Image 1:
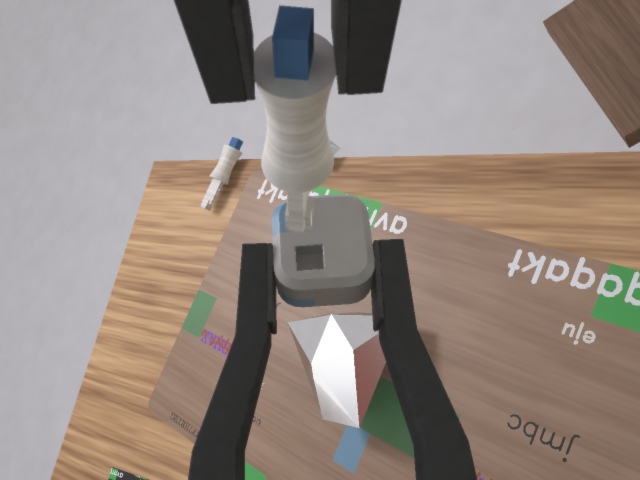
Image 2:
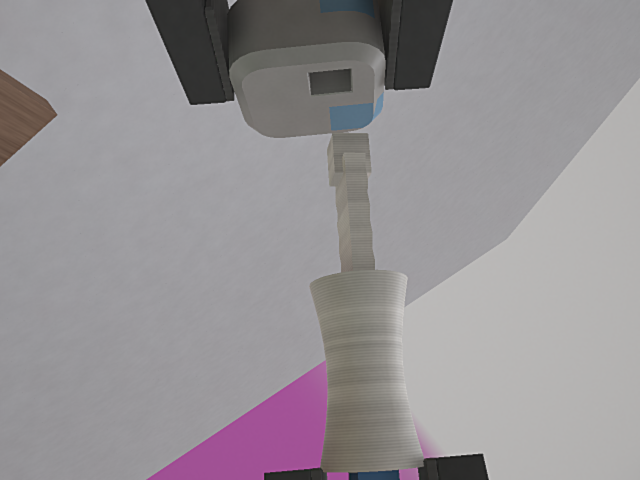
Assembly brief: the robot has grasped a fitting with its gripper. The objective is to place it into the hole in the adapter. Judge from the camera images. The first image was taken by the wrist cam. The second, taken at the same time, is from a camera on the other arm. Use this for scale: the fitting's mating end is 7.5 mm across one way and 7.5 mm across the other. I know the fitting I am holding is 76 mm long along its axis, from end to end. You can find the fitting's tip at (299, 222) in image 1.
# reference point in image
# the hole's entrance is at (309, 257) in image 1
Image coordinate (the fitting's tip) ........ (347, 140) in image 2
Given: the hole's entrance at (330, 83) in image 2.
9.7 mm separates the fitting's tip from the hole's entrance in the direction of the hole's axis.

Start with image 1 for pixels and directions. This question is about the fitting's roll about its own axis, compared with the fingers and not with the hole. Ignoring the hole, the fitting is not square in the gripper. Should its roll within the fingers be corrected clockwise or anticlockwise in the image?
Anticlockwise
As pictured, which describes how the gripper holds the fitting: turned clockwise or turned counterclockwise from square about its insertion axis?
It's held turned clockwise from square.
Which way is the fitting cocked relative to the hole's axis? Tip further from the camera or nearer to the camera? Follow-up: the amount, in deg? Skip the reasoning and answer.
Nearer, 2°
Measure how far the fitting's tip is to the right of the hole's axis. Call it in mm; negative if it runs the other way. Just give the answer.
-2
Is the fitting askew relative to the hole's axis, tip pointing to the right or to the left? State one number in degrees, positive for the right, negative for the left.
-1
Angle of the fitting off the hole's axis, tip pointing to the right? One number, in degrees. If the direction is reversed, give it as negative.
-1
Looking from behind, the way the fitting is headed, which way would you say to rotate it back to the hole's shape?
Counterclockwise.
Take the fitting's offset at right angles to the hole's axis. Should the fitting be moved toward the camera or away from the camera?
toward the camera
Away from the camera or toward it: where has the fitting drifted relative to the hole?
Away from it
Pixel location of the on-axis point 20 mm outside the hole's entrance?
(308, 224)
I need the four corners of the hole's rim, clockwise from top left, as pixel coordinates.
(295, 246), (322, 244), (324, 268), (296, 270)
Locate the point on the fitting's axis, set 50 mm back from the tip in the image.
(296, 110)
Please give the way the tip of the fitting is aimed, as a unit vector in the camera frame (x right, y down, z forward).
[-0.01, 0.51, 0.86]
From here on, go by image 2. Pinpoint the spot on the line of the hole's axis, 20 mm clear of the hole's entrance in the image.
(338, 172)
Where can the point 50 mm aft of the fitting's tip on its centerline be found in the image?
(365, 382)
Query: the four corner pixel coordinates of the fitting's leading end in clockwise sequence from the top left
(331, 132), (368, 132), (361, 148), (326, 147)
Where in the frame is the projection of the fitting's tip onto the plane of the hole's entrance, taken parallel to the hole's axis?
(343, 100)
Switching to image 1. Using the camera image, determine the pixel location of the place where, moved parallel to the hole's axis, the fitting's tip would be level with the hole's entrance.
(300, 237)
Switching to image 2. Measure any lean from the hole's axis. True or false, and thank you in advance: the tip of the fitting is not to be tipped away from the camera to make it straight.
False
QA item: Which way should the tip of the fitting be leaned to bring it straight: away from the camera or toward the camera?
The tip should be leaned 2° away from the camera.
